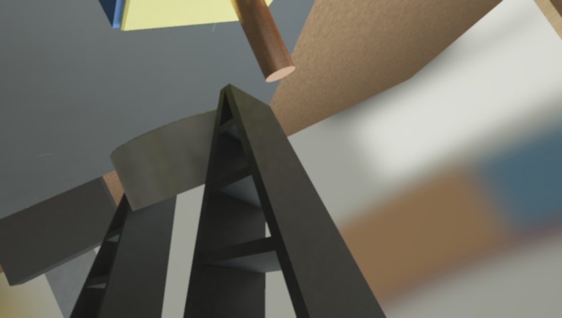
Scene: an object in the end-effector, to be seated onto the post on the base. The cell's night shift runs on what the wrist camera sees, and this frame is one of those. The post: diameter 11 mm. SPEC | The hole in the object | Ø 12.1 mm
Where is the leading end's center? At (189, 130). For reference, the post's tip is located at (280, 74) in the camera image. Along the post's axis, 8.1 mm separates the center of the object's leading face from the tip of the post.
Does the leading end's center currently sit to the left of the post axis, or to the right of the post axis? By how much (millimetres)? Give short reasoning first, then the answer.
Leading end at (189, 130), post at (280, 74)
Gap along the axis ≈ 8.1 mm
Pushed straight on, it lands at (178, 105)
Its miss has a component of 105.3 px to the left
Scale that way ≈ 3.15 px/mm
Offset = 105.3 / 3.15 = 33.4 mm
Answer: 33.4 mm left

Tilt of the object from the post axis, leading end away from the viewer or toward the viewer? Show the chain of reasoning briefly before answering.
If it were straight, the object would be seen about 79° from end-on
It's seen about 82° from end-on
Its rear end leans 82 - 79 = 3° away from the viewer, so its leading end points toward the viewer
Answer: toward

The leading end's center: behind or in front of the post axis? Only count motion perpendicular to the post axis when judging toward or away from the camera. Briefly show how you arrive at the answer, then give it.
Leading end at (189, 130), post at (280, 74)
Gap along the axis ≈ 8.1 mm
Pushed straight on, it lands at (178, 105)
Its miss has a component of 11.1 px toward the viewer
Scale that way ≈ 0.86 px/mm
Offset = 11.1 / 0.86 = 12.9 mm
Answer: in front

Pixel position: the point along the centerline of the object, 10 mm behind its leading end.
(202, 162)

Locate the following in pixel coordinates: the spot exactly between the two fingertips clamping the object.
(197, 132)

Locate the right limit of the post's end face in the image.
(295, 68)

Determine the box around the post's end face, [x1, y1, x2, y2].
[265, 66, 295, 81]

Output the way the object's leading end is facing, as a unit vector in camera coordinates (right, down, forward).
[-0.36, -0.93, -0.06]

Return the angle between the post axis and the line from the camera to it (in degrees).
76

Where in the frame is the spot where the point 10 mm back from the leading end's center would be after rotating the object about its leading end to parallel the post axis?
(203, 161)
